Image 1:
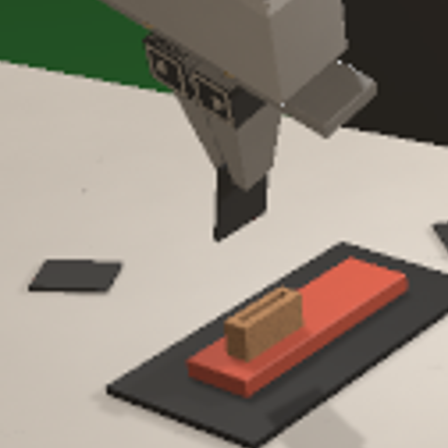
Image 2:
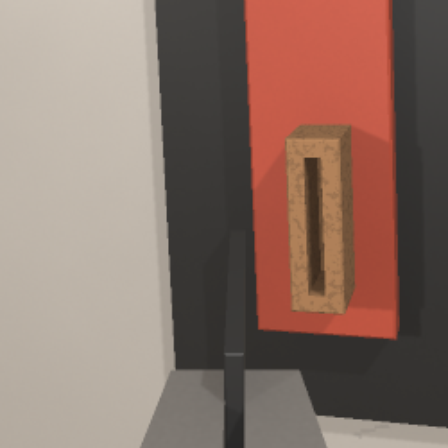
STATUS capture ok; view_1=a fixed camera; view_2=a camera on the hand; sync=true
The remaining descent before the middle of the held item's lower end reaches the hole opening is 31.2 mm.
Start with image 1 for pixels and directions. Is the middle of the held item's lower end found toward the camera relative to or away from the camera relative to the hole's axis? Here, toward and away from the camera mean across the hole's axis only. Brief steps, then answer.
Image 1: leading end at [239, 226], hole at [262, 306]
Image 2: leading end at [237, 308], hole at [314, 227]
Let g be the gap along the axis, d the offset away from image 1's camera, and s the offset to the right in image 1
s ≈ -5.6 mm
In image 1 it looks 28.3 mm out along the axis: 0.88 g + 0.47 d = 28.3
In image 2 it looks -3.2 mm across the axis (right is positive): -0.96 d + 0.27 s = -3.2
Solving: g = 31.2 mm, d = 1.8 mm
=> away
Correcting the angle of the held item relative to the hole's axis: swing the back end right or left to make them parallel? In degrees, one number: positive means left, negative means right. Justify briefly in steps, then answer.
Leading end at [239, 226]
10 mm back along its center line: [241, 204]
If it were straight, that would be at [237, 200]
The difference has a component of 3.5 px right
At about 2.92 px/mm, that's 3.5 / 2.92 = 1.2 mm
Its back end leans asin(1.2 / 10) = 7° that way, so its leading end points left
=> 7
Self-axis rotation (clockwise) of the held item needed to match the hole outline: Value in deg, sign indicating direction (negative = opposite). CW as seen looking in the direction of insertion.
-3
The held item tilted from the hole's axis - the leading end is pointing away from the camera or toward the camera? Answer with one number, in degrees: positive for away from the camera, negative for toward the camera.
14
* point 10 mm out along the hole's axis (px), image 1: [260, 281]
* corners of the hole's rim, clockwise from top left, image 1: [236, 319], [281, 291], [288, 293], [243, 322]
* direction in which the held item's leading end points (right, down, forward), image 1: [-0.14, 0.70, 0.70]
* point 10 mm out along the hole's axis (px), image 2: [303, 245]
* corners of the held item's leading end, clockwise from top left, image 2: [230, 229], [245, 229], [245, 384], [230, 384]
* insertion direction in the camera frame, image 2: [0.26, -0.13, 0.96]
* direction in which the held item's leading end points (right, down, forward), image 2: [0.00, -0.22, 0.98]
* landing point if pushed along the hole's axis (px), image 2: [285, 240]
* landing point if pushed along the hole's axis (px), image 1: [247, 305]
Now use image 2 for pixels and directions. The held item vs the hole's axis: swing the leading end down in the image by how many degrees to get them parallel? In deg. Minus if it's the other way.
5
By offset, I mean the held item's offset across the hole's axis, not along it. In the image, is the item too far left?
Yes
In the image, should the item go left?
No
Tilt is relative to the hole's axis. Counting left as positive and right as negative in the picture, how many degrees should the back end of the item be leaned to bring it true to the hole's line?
15°
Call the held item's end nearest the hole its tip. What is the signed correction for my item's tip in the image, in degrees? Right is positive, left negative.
15°
